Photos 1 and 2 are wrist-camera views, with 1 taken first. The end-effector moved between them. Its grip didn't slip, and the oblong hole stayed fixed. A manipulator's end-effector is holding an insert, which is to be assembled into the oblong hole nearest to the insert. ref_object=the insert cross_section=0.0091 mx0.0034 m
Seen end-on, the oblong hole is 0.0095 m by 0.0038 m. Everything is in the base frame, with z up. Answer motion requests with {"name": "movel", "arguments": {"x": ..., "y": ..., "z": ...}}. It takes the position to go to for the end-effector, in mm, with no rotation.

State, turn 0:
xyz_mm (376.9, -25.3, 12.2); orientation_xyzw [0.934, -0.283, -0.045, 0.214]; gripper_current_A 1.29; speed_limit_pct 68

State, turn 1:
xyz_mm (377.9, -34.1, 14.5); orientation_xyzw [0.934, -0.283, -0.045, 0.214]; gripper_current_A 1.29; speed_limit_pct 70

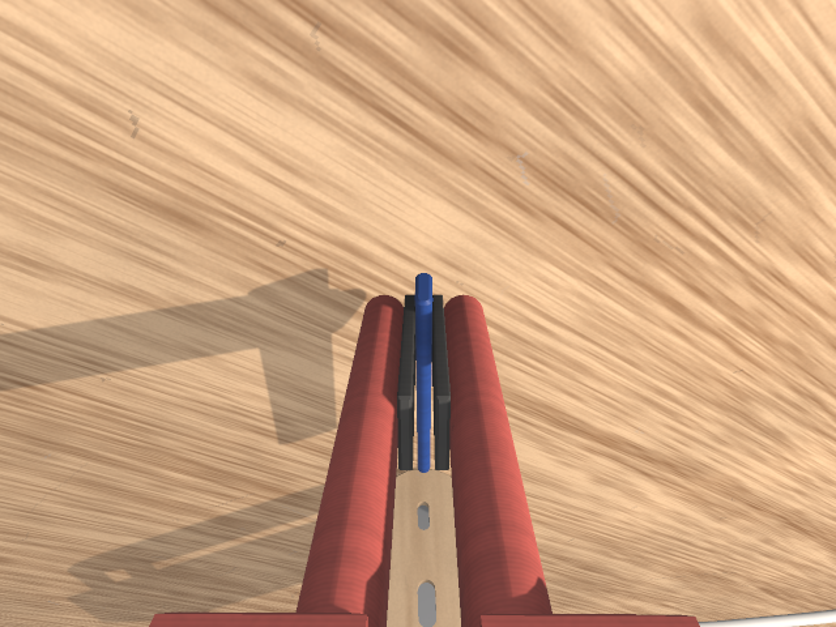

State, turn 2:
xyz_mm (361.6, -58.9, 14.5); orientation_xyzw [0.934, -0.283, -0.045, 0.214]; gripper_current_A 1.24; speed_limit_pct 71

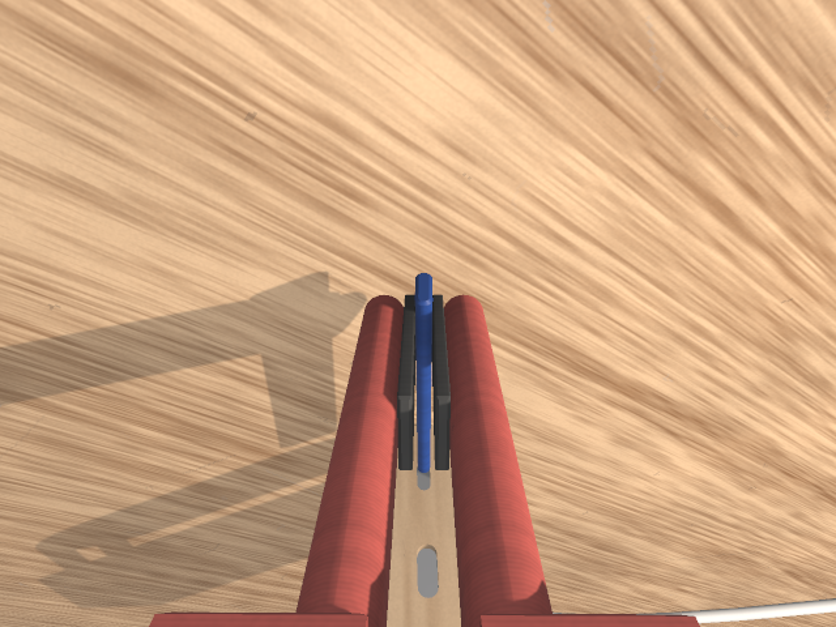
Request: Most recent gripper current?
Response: 1.24 A
